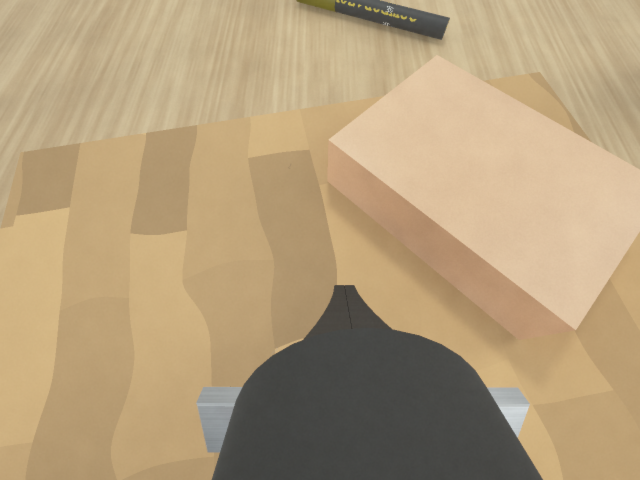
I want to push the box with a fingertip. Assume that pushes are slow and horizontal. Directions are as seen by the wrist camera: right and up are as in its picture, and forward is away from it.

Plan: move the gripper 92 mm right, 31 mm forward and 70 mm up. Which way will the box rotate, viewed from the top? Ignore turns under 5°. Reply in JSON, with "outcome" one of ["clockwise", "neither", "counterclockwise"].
{"outcome": "neither"}
